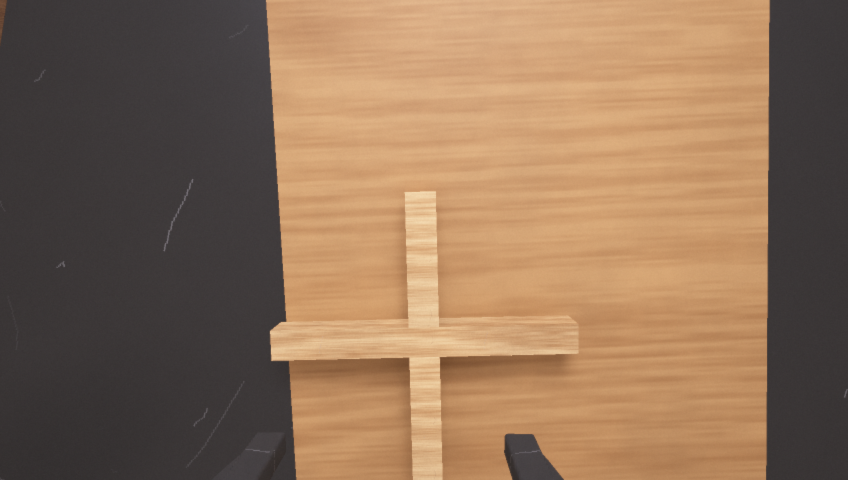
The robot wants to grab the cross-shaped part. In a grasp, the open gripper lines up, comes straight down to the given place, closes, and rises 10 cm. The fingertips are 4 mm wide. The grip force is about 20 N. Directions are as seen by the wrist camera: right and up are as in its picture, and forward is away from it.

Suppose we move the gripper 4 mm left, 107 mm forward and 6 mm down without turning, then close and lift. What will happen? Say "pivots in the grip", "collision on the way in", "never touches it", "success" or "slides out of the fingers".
never touches it

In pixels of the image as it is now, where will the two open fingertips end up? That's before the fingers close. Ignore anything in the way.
(335, 372) and (464, 372)

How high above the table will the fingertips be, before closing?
25 mm
